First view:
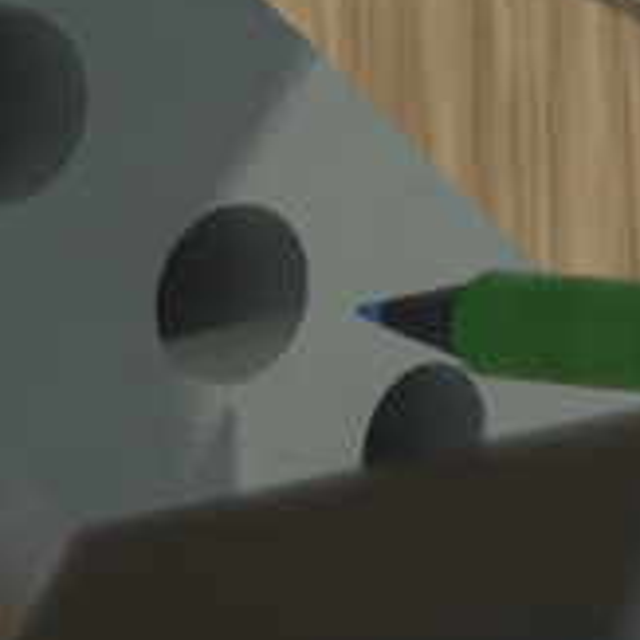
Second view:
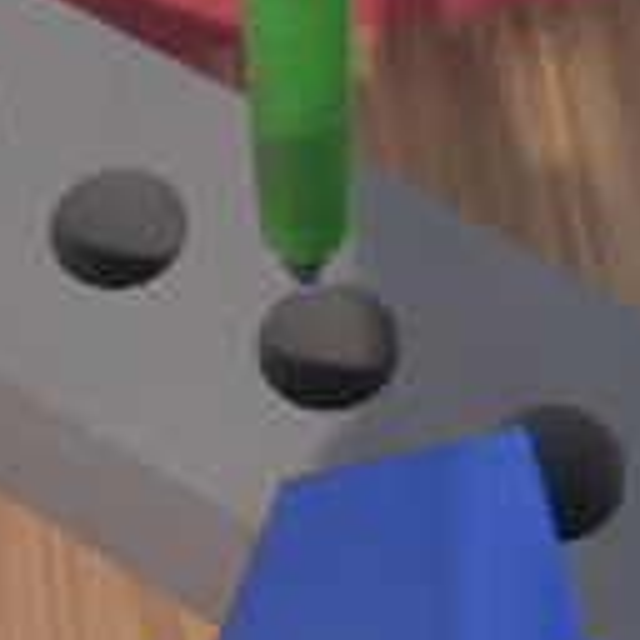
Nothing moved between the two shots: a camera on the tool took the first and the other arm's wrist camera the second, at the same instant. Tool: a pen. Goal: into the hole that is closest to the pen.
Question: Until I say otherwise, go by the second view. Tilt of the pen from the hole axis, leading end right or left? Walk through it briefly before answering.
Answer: Leading end at (306, 289)
30 mm back along its center line: (299, 137)
If it were straight, that would be at (285, 125)
The difference has a component of 12.4 px right
At about 11.91 px/mm, that's 12.4 / 11.91 = 1.0 mm
Its back end leans asin(1.0 / 30) = 2° that way, so its leading end points left
=> Left

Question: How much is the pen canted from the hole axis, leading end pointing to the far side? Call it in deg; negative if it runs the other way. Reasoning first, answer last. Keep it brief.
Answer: If it were straight, the pen would be seen about 28° from end-on
It's seen about 25° from end-on
Its back end leans 28 - 25 = 3° to the near side, so its leading end points to the far side
=> 3
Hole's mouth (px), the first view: (235, 294)
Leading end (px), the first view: (359, 310)
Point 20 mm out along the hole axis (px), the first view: (418, 320)
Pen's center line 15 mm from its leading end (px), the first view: (498, 323)
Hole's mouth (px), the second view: (328, 345)
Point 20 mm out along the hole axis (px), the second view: (318, 252)
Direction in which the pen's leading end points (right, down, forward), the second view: [-0.02, 0.42, 0.91]
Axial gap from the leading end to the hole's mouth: 12.1 mm
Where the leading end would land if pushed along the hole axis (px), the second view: (312, 344)
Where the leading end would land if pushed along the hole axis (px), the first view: (251, 295)
